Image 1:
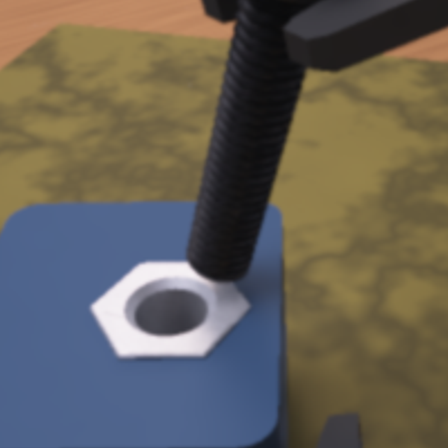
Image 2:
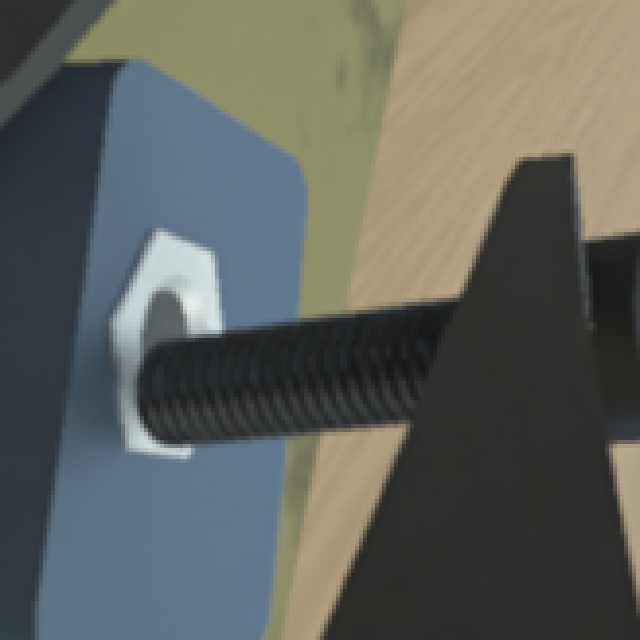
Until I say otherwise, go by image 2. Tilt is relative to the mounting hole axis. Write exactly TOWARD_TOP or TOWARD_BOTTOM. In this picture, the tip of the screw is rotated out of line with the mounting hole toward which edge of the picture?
TOWARD_BOTTOM
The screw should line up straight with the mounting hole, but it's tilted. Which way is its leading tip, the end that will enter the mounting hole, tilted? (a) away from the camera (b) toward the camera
a
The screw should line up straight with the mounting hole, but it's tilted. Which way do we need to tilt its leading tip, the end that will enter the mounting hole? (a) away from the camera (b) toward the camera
b
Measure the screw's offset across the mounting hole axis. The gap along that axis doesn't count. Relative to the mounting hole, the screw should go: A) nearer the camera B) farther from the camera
B
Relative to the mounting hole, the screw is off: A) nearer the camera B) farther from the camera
A
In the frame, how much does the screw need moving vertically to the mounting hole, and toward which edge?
5.4 mm, toward the top edge
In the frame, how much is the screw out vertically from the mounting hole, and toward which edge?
5.4 mm, toward the bottom edge
